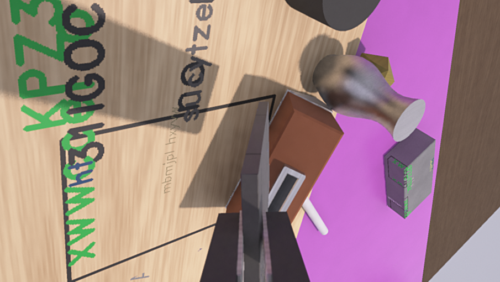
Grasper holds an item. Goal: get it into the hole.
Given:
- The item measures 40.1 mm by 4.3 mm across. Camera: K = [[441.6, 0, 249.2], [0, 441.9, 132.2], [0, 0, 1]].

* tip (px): x=264, y=143
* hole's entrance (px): x=273, y=210
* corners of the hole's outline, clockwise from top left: x=287, y=174, x=297, y=178, x=260, y=244, x=250, y=240
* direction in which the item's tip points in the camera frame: [0.07, -0.24, 0.97]
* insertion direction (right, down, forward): [0.02, -0.29, 0.96]
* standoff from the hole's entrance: 7.8 mm
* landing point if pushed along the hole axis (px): x=264, y=138
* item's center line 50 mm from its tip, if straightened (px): x=266, y=187

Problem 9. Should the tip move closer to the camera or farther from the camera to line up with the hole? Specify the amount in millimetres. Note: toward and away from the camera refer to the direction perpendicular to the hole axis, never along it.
farther, 38.6 mm

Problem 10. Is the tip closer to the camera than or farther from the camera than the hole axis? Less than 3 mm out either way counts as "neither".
closer

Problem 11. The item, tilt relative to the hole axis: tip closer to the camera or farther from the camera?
farther

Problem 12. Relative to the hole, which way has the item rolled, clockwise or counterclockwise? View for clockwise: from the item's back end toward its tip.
counterclockwise

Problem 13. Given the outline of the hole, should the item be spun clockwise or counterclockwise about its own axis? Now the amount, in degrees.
clockwise, 28°

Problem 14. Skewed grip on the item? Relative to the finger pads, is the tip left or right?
right
